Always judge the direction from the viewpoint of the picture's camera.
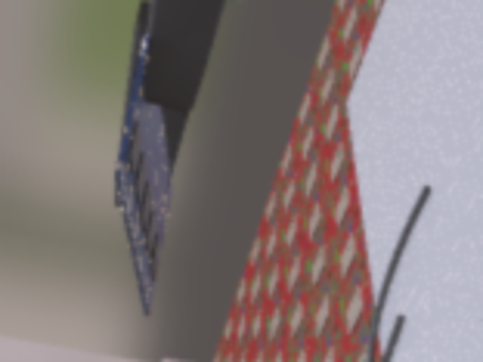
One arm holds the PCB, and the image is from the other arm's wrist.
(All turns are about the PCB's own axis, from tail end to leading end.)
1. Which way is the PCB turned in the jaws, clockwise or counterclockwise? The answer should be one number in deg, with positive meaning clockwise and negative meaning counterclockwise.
-15.7
